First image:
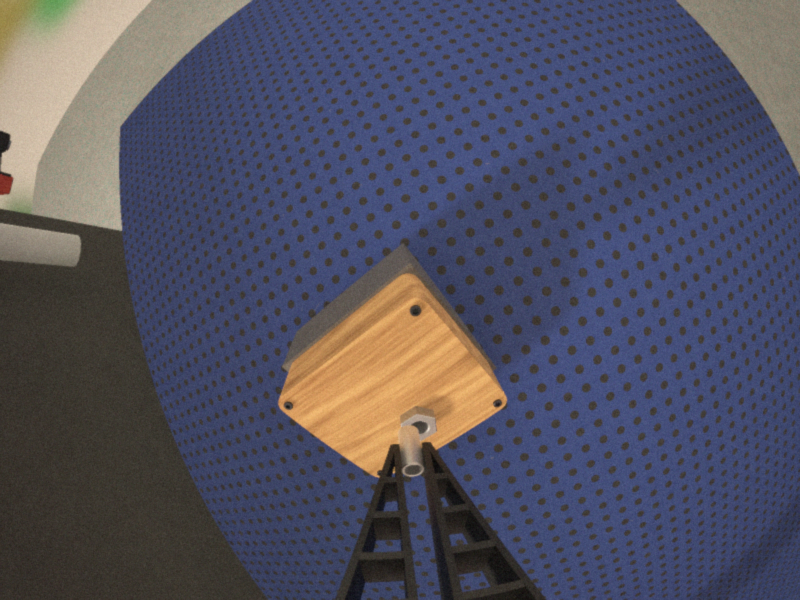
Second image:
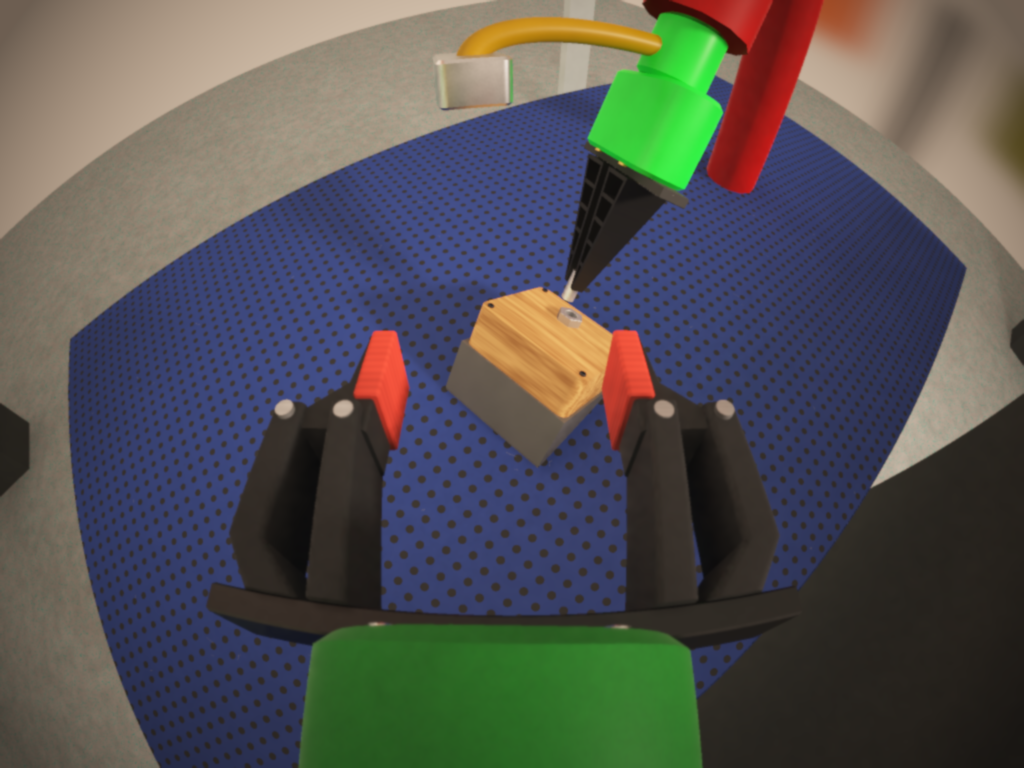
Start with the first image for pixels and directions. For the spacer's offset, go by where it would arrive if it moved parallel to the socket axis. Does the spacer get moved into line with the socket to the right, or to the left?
right
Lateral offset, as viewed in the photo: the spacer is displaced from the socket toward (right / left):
Left
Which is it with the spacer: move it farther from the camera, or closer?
Move it farther from the camera, 13.0 mm.
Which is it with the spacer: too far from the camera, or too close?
Too close to the camera, 13.0 mm.
